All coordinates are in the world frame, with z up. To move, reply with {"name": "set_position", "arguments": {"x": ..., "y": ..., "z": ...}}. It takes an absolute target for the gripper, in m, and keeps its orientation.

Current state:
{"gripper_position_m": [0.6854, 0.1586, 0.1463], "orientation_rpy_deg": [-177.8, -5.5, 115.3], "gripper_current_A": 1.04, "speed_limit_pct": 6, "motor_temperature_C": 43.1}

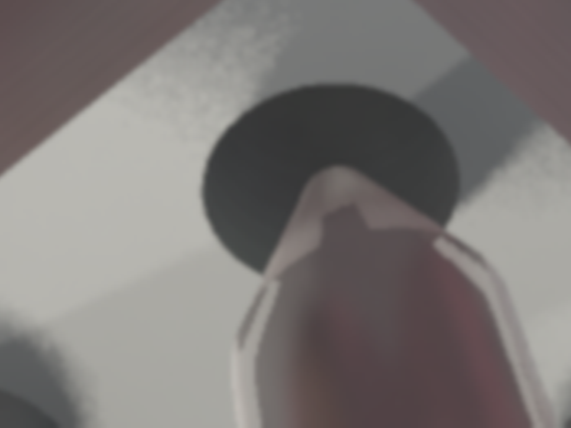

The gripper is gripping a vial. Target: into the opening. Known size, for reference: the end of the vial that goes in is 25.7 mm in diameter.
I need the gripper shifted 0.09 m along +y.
{"name": "set_position", "arguments": {"x": 0.6854, "y": 0.2486, "z": 0.1463}}
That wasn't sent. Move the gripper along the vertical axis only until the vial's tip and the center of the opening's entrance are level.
{"name": "set_position", "arguments": {"x": 0.6854, "y": 0.1586, "z": 0.1442}}
